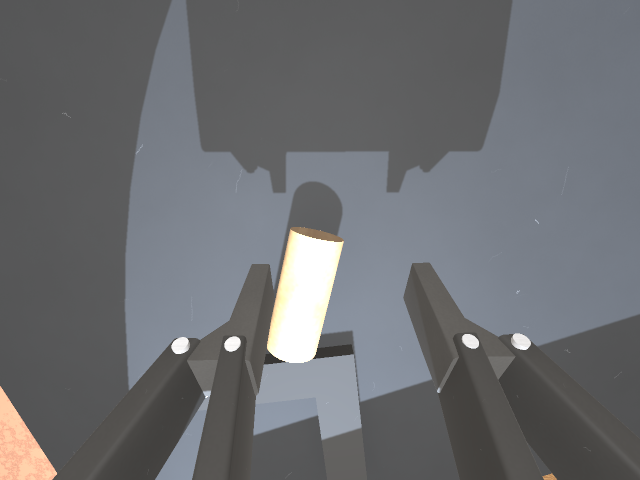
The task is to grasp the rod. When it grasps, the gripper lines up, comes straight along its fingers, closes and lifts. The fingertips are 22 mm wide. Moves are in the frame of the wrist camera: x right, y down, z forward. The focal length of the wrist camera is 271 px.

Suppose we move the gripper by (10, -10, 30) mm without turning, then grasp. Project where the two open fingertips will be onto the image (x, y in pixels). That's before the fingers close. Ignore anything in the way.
(299, 256) and (407, 255)

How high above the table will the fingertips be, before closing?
24 mm

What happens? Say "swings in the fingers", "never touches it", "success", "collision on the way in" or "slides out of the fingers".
collision on the way in

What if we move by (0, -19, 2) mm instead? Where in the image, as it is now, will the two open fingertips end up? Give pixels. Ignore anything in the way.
(273, 239) and (406, 238)

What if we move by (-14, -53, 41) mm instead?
(261, 181) and (361, 180)

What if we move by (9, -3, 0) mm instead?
(292, 276) and (427, 274)

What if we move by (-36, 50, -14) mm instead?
(172, 418) and (326, 416)

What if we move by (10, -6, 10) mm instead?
(298, 265) and (422, 264)

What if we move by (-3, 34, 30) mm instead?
(276, 336) and (384, 335)

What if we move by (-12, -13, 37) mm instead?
(262, 250) and (365, 249)

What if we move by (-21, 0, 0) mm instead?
(223, 282) and (358, 281)
